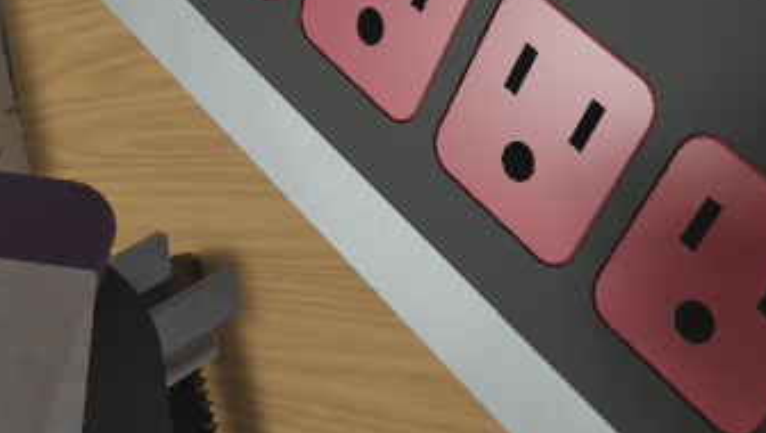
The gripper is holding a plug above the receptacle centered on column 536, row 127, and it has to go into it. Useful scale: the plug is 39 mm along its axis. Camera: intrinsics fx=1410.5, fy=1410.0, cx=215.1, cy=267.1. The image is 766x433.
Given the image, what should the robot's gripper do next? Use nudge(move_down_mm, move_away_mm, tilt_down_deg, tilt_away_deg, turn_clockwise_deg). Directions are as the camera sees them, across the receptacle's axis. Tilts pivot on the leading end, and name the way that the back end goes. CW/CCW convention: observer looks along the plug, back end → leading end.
nudge(-11.5, -22.1, -13, -1, 20)
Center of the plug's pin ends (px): (204, 302)
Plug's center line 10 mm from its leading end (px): (147, 337)
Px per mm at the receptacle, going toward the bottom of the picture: 7.4
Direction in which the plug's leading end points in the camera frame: [0.71, -0.42, 0.57]
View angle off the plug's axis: 56°
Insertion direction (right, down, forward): [0.77, -0.20, 0.60]
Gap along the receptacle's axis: 45 mm
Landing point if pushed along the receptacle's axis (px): (440, 236)
